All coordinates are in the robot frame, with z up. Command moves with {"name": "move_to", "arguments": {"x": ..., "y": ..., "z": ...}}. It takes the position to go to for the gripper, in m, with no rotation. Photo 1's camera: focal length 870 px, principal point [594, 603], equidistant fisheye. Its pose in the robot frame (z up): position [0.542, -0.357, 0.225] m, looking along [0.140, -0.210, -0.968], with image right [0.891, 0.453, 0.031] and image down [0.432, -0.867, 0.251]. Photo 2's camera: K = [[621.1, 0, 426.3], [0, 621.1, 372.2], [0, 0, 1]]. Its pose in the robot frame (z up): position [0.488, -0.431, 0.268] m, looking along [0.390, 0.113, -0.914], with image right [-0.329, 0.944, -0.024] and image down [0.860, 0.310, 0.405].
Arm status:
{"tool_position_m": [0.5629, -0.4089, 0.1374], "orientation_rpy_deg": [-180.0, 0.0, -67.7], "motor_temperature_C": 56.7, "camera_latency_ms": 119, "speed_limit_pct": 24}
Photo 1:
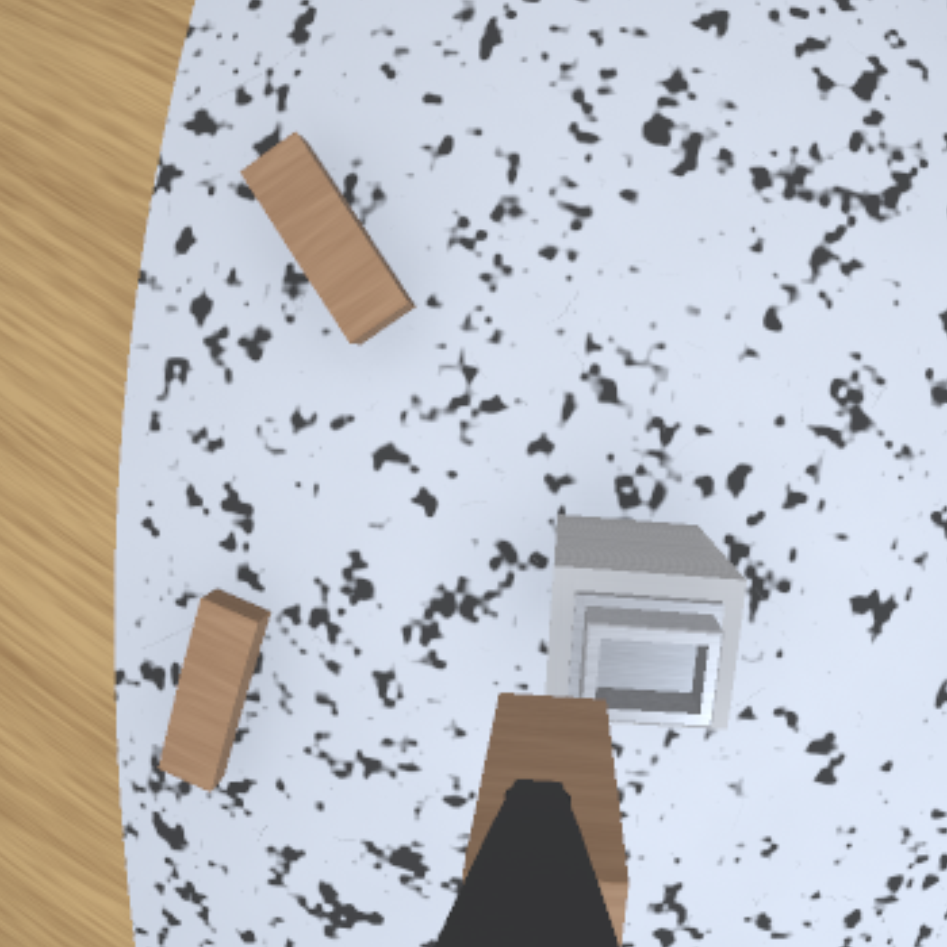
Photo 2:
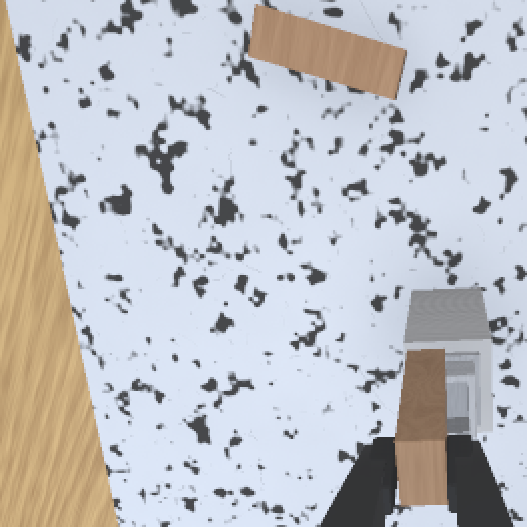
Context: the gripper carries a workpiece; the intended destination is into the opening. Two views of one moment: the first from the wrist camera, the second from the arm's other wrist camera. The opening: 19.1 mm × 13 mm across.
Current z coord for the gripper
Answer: 0.1374

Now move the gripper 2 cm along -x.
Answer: {"name": "move_to", "arguments": {"x": 0.5429, "y": -0.4089, "z": 0.1374}}
